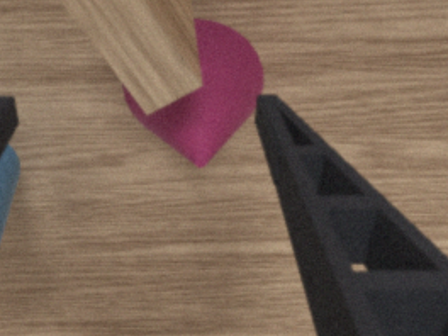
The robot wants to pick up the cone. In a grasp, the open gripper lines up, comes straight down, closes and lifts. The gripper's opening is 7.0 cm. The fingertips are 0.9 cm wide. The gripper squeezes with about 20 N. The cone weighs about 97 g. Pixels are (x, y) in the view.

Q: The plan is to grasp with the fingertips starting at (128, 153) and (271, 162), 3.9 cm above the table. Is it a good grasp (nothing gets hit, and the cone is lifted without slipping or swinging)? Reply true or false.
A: false
